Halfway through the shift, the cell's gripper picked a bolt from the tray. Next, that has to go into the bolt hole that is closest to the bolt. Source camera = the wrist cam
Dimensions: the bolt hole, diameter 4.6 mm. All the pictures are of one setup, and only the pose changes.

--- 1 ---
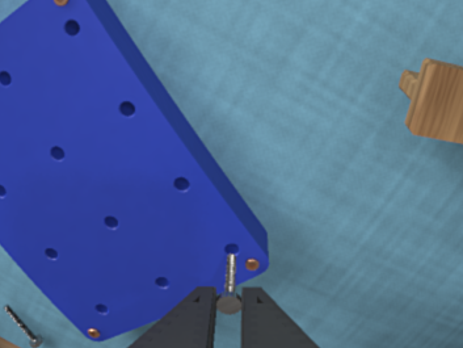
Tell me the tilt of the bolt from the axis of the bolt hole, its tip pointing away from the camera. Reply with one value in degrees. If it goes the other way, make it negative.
0
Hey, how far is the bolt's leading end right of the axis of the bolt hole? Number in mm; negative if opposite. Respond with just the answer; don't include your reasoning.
0.0
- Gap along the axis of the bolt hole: 4.0 mm

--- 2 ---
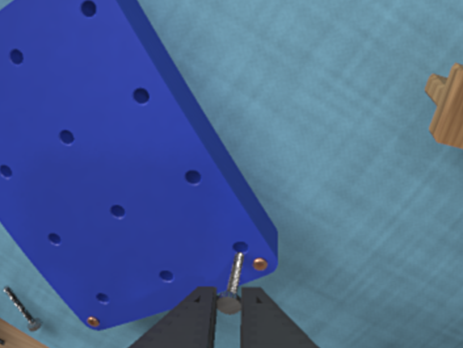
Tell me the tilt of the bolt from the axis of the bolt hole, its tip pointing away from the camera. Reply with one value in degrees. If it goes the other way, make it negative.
-2
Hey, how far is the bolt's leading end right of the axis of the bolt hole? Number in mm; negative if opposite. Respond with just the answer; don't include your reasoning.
0.0
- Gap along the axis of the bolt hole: 0.2 mm

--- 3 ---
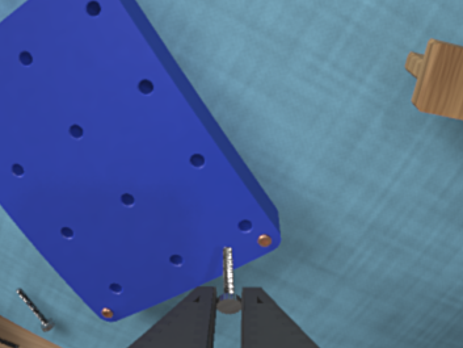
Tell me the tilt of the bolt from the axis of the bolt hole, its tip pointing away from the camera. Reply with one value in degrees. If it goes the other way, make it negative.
-9
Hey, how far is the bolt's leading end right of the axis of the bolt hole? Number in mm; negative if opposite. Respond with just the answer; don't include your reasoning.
-5.4
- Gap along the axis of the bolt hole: 11.8 mm
